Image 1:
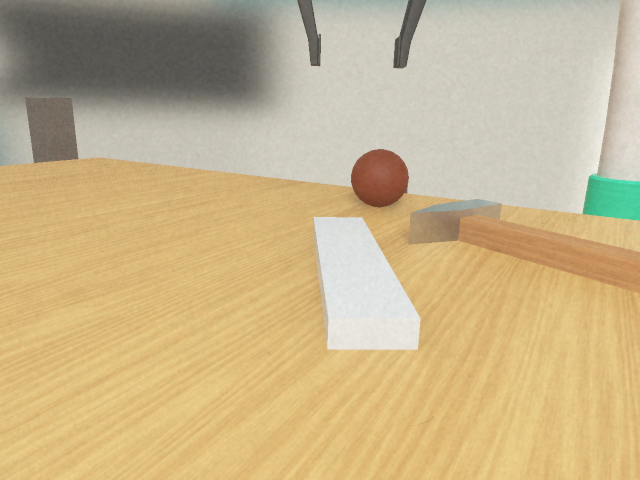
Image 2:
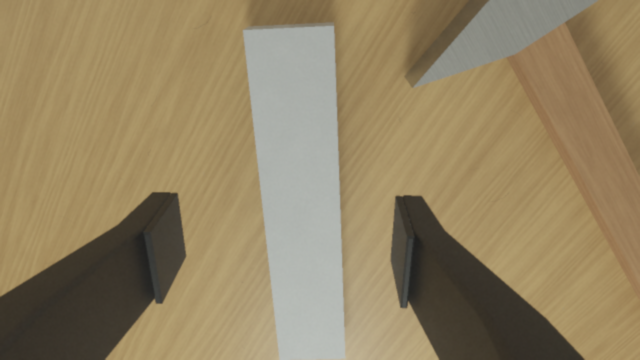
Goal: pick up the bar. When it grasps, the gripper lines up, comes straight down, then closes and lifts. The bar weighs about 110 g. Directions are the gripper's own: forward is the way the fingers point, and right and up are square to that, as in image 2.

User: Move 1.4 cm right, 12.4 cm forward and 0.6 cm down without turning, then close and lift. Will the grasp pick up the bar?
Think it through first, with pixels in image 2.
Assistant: Open fingertips: [285, 112] and [390, 113]
Their height above the table: 0.7 cm
Way in: a finger hits the bar at [281, 133].
Answer: No
